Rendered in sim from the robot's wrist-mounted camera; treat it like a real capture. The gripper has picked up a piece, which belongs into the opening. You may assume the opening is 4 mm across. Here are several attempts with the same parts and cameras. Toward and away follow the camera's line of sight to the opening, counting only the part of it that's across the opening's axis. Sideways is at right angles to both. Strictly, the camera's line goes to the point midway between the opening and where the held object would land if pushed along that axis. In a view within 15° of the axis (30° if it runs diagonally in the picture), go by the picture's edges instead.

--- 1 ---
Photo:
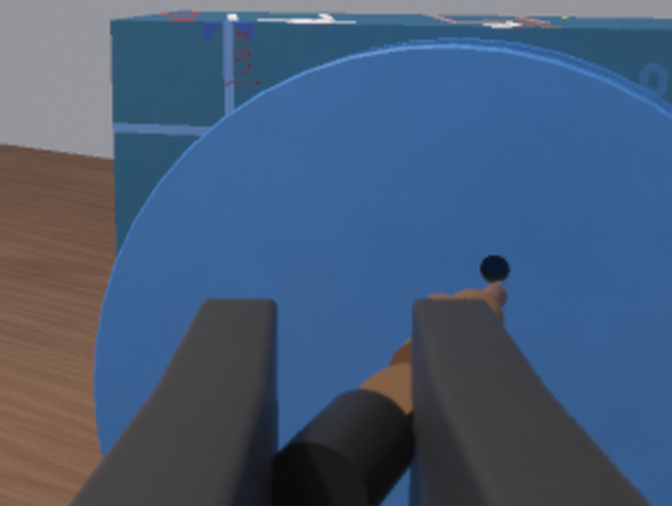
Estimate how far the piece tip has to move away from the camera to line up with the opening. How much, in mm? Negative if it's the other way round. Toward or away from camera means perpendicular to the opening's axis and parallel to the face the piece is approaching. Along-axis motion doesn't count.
-0.1

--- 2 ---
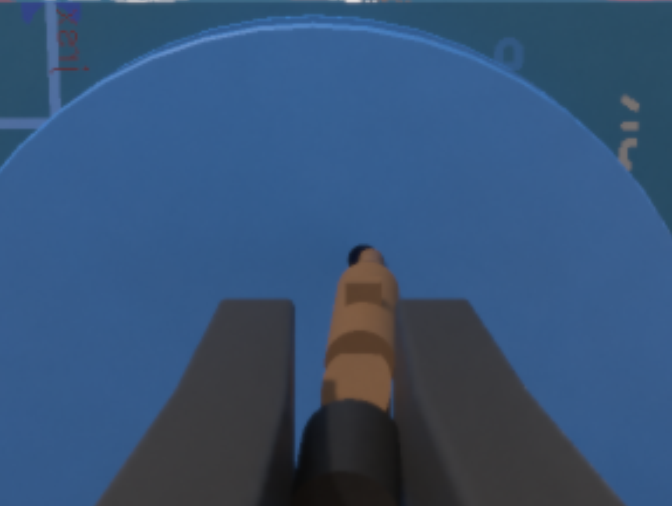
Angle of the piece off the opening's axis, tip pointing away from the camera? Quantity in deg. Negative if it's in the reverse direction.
-2.3
